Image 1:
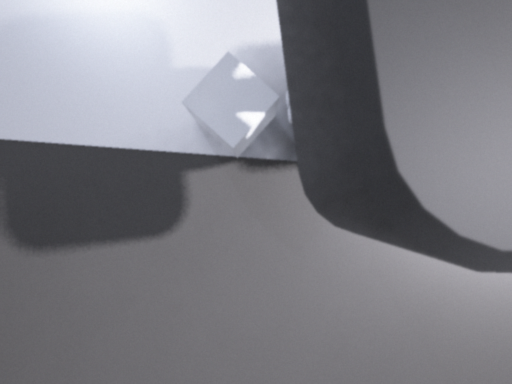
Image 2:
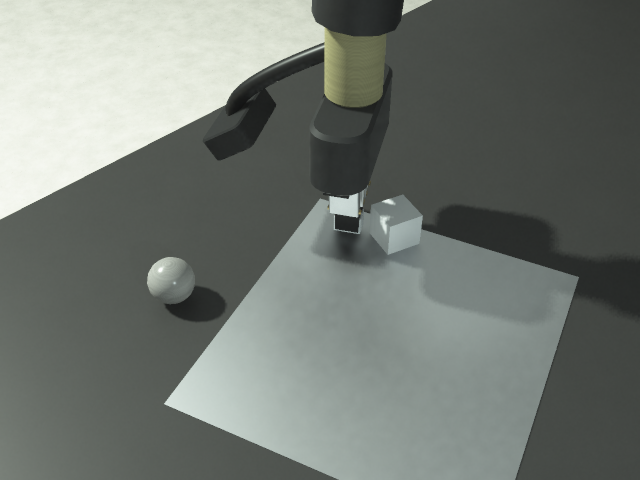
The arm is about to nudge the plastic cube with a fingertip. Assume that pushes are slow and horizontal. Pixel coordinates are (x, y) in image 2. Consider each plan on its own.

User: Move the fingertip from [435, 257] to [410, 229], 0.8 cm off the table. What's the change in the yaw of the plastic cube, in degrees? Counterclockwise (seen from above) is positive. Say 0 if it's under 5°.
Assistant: 49

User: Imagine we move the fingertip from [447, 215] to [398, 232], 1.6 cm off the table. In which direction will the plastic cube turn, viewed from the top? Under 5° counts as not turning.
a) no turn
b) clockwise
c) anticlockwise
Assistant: b

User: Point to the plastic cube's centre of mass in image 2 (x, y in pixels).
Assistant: [395, 224]

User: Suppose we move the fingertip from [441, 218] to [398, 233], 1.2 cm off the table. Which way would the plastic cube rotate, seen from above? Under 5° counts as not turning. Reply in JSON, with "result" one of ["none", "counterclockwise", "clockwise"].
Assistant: {"result": "clockwise"}

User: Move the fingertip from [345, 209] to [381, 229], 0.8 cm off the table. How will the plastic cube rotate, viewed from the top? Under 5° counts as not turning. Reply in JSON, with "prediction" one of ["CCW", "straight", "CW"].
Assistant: {"prediction": "CCW"}

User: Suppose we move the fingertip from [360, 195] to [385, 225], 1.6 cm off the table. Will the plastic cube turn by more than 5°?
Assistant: Yes.

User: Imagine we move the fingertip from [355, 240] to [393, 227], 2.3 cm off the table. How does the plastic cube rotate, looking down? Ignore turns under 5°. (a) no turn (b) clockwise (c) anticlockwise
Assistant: c

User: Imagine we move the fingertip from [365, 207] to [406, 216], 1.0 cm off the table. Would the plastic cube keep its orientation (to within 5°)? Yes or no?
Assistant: No

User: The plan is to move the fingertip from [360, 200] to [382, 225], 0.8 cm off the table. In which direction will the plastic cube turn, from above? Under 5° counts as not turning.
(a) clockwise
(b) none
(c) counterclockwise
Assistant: c
